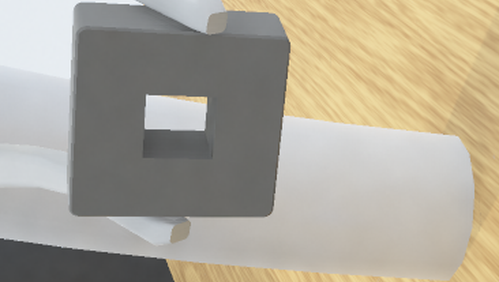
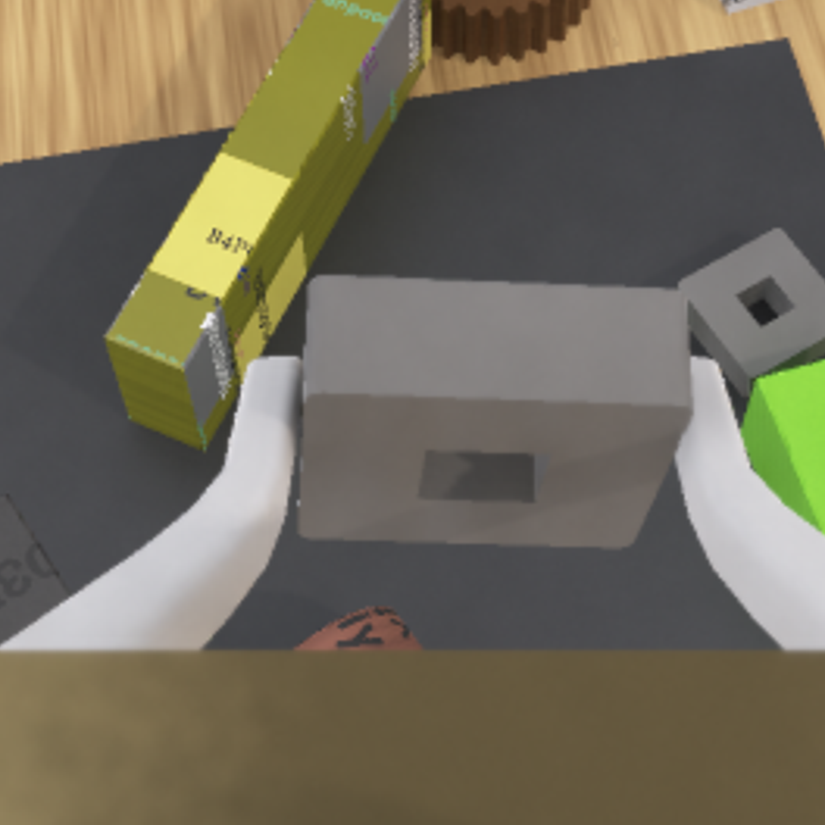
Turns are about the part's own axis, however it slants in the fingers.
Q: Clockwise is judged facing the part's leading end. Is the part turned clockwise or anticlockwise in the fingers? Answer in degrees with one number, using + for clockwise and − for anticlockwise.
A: -5
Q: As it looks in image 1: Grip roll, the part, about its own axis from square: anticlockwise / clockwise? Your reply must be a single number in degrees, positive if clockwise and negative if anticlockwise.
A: -5
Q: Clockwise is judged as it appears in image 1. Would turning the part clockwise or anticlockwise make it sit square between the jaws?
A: Clockwise
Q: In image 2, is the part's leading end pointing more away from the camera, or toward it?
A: Away
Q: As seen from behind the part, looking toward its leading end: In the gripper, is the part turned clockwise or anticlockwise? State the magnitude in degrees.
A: 5° clockwise
